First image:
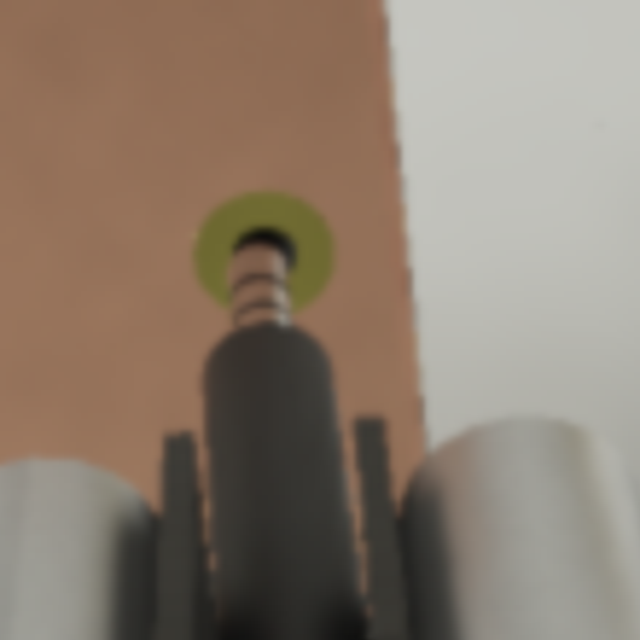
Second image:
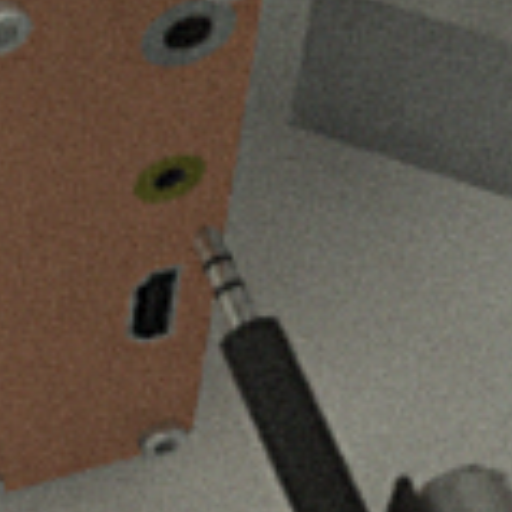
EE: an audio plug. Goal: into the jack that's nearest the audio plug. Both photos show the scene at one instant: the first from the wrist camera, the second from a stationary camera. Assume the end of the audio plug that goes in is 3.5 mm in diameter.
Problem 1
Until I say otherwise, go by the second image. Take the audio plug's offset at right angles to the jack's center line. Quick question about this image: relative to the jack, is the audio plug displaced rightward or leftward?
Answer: It's displaced rightward.
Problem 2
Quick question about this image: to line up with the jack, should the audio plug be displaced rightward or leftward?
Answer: It should be displaced leftward.
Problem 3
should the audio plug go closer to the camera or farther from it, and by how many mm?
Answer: farther from the camera, 4.3 mm
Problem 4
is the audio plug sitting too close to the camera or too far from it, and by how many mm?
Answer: too close to the camera, 4.3 mm
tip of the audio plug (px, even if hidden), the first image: [256, 268]
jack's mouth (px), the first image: [264, 255]
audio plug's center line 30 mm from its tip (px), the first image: [282, 529]
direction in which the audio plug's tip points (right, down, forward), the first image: [-0.09, -0.46, 0.88]
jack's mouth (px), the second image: [169, 178]
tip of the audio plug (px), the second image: [203, 233]
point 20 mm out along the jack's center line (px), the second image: [231, 319]
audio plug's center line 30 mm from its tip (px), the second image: [308, 463]
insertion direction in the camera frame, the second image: [-0.31, -0.69, 0.66]
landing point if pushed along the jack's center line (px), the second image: [170, 156]
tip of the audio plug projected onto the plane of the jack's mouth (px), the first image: [251, 192]
